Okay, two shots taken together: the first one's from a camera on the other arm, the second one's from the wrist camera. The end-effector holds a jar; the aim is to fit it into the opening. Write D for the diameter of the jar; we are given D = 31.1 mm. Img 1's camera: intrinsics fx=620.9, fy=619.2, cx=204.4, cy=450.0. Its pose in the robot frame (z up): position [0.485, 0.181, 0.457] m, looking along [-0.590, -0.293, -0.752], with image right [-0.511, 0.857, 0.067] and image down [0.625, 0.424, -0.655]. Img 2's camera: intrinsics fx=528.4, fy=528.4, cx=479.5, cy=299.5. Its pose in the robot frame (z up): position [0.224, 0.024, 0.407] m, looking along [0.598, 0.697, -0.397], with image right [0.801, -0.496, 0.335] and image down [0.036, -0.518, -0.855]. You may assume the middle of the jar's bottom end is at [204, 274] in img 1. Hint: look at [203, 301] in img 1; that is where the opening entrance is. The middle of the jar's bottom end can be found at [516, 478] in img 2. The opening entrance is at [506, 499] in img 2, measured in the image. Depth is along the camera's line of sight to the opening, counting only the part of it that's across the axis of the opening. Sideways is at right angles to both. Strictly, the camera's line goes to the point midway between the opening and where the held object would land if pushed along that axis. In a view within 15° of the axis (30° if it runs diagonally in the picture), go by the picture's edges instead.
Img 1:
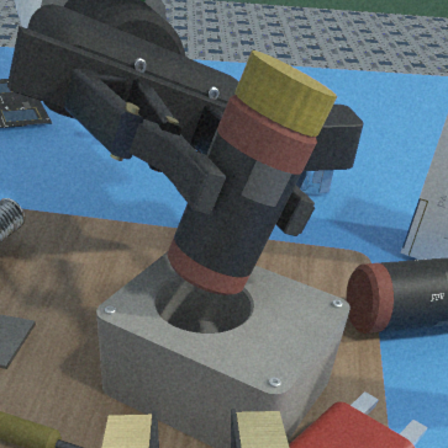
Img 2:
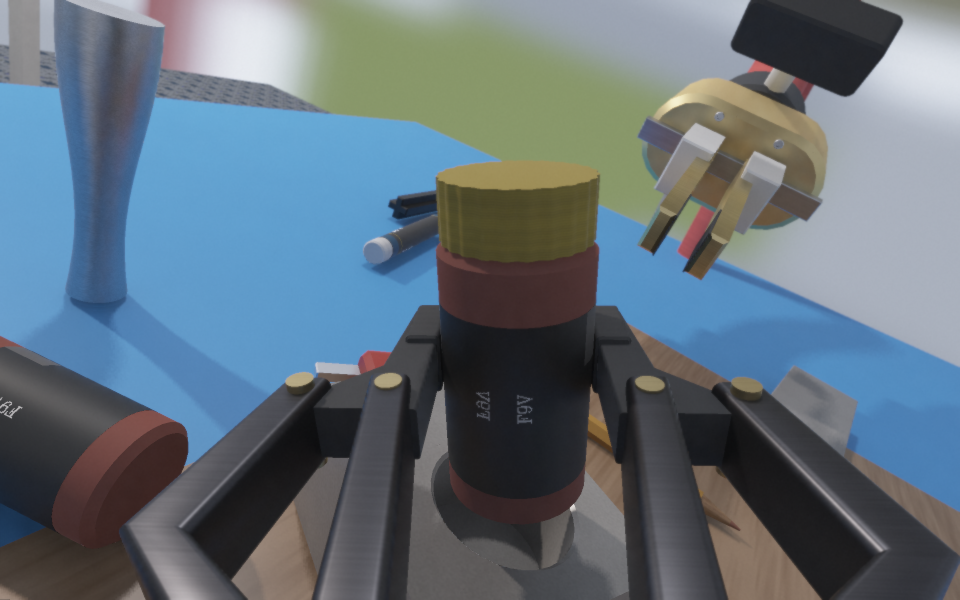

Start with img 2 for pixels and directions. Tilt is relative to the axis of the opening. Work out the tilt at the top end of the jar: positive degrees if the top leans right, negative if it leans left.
-20°

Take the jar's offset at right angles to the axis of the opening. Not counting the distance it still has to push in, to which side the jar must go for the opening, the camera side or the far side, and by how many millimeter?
To the far side, 3 mm.
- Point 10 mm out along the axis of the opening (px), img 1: [205, 278]
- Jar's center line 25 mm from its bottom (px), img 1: [232, 212]
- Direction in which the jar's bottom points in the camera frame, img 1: [-0.39, 0.70, 0.59]
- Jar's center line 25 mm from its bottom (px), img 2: [516, 387]
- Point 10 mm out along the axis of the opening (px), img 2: [521, 469]
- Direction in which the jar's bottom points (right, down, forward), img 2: [0.03, 0.92, 0.40]
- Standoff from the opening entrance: 10 mm
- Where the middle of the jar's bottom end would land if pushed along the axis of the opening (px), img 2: [502, 507]
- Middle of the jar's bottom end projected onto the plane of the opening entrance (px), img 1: [202, 296]

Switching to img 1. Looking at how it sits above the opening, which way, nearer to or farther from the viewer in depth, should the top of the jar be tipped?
Toward the viewer

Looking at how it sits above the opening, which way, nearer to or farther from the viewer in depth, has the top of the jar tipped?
Away from the viewer

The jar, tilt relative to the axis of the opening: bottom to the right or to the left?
Left

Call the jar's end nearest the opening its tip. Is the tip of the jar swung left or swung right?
It's swung left.
